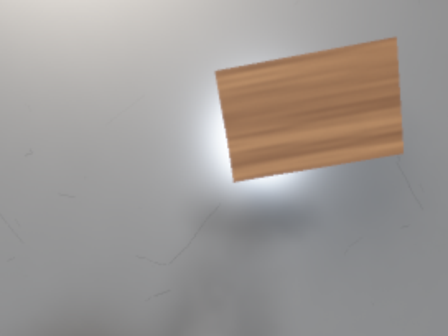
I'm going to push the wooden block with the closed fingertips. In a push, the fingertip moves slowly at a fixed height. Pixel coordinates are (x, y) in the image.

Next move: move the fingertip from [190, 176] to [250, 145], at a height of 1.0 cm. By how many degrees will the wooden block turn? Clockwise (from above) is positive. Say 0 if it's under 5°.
0
